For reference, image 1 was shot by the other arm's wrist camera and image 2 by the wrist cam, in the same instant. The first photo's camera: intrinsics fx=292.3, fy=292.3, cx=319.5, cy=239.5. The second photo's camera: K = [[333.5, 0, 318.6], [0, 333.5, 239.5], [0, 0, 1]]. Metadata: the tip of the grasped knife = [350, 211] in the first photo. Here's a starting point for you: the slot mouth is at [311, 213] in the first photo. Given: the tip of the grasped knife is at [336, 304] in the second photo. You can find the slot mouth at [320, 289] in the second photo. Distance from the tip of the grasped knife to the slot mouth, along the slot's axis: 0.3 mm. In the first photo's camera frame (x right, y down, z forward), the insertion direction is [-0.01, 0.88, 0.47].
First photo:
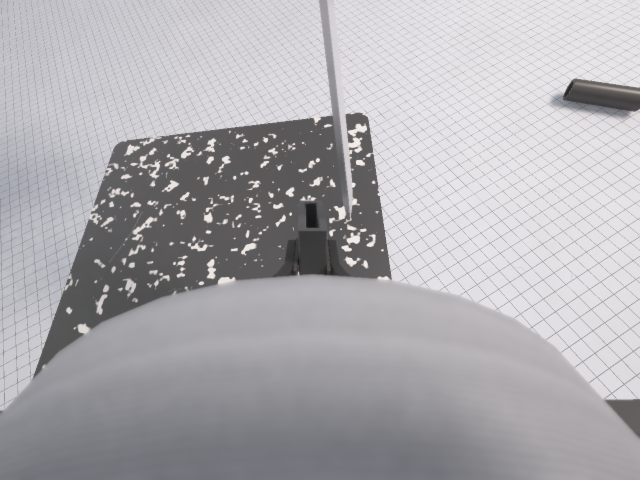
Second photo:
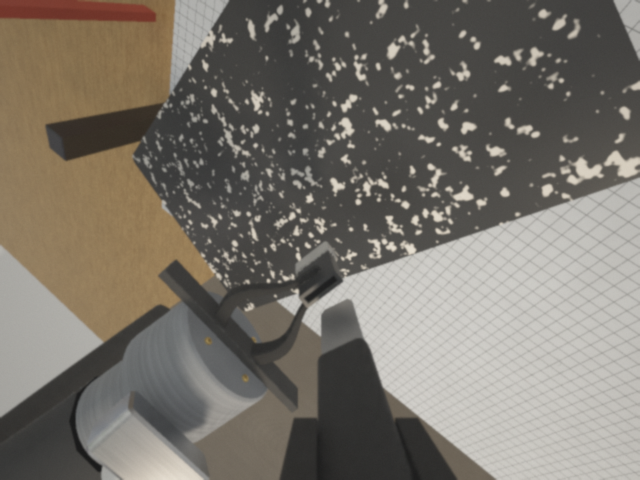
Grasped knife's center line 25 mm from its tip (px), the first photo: [342, 139]
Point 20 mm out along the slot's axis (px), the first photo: [311, 156]
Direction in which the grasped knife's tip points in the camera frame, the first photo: [0.15, 0.88, 0.44]
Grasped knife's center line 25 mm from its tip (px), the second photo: [338, 320]
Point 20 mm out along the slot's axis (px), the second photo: [323, 305]
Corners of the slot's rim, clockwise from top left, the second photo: [304, 298], [333, 276], [337, 280], [308, 302]
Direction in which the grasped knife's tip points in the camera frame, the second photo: [0.00, -0.14, 0.99]
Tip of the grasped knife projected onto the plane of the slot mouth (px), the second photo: [336, 304]
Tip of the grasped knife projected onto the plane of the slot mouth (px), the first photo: [350, 212]
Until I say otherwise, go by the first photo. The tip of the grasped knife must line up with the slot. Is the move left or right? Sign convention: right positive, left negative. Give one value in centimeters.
-1.37
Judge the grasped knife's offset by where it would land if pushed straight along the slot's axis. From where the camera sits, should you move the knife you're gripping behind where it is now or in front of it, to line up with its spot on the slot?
In front
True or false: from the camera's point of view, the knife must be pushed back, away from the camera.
False
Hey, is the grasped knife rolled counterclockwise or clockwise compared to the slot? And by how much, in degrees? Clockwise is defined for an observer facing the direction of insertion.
11° clockwise
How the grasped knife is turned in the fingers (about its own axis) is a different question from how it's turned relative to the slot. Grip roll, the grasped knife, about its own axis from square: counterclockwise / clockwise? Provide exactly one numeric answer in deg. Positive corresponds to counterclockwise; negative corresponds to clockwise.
27
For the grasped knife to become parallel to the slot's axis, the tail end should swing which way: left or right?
Right
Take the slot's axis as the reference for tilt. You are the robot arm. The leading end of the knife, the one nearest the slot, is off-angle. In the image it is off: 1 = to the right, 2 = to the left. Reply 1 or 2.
1
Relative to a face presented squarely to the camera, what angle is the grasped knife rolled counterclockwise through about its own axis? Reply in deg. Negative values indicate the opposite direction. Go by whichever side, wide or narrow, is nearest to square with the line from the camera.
-6
